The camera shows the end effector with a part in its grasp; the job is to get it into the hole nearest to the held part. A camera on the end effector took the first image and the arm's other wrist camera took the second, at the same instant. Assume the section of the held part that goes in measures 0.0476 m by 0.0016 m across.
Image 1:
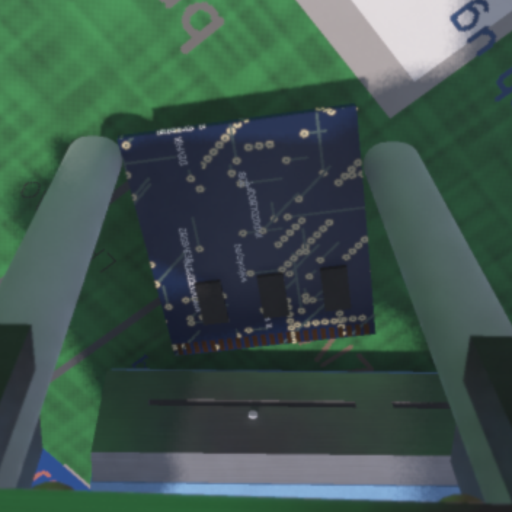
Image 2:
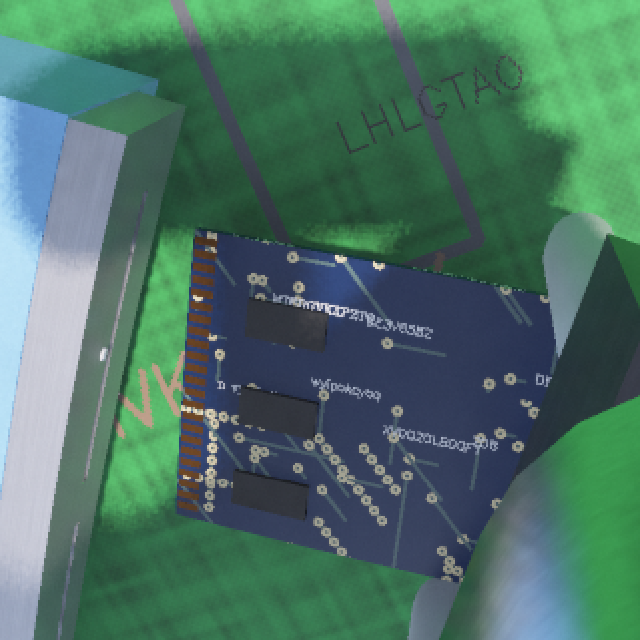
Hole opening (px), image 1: [252, 403]
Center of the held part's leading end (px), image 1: [274, 343]
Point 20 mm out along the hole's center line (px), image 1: [254, 331]
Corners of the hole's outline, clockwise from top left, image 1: [148, 398], [355, 401], [356, 407], [148, 405]
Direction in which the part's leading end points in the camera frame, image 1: [0.17, 0.85, 0.50]
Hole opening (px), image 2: [110, 344]
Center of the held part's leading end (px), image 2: [184, 377]
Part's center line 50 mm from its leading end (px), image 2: [499, 446]
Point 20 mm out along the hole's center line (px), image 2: [237, 386]
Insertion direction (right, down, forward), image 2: [-0.95, -0.31, -0.09]
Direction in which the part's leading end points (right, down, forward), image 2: [-0.97, -0.21, 0.12]
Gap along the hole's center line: 11 mm
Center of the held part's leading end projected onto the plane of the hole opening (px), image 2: [121, 356]
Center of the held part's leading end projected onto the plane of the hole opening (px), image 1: [272, 379]
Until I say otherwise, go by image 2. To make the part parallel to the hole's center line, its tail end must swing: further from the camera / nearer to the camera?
Further
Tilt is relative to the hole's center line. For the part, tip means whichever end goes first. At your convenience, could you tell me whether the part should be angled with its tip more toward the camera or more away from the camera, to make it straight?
Toward
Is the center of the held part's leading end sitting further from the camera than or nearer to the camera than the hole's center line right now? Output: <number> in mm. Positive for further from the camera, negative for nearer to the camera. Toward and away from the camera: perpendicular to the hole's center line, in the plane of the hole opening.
10
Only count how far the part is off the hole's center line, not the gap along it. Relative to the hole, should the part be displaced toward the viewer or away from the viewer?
Toward the viewer
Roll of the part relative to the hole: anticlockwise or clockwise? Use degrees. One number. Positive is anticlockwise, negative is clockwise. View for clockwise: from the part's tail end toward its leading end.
-1
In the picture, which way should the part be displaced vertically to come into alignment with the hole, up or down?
Up
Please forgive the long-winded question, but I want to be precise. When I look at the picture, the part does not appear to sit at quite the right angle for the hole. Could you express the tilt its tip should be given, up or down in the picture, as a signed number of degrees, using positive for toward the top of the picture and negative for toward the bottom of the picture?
+5°
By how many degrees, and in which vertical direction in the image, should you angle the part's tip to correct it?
5° up
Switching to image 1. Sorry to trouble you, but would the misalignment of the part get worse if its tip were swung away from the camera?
Yes
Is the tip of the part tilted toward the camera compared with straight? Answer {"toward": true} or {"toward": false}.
{"toward": false}
